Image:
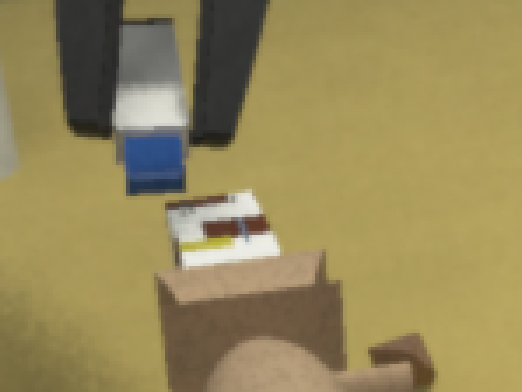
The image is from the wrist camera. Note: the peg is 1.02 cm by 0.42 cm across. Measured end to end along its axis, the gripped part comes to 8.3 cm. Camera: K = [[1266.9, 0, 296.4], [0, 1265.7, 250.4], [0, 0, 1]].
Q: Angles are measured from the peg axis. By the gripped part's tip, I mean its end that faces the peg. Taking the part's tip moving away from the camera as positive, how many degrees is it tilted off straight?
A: 1.7°
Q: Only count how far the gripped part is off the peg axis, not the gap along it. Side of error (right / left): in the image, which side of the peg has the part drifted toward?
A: Right
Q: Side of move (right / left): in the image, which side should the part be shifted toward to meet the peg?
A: Left
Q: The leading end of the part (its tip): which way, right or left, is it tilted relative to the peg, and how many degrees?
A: Left, 2.8°
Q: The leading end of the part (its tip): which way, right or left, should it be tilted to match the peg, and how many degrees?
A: Right, 2.8°
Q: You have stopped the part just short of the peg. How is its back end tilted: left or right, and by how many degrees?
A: Right, 2.8°
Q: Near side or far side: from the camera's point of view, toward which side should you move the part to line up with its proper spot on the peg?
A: Near side
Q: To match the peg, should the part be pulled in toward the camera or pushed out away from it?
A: Pulled in
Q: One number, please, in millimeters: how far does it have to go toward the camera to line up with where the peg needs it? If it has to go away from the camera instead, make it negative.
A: +4.4 mm
